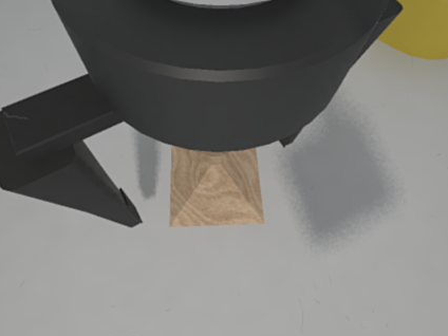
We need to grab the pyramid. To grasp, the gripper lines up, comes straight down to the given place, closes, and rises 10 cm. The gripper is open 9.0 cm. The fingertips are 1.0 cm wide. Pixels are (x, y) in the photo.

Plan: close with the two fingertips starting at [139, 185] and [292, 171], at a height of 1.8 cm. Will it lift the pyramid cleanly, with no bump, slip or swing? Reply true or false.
false
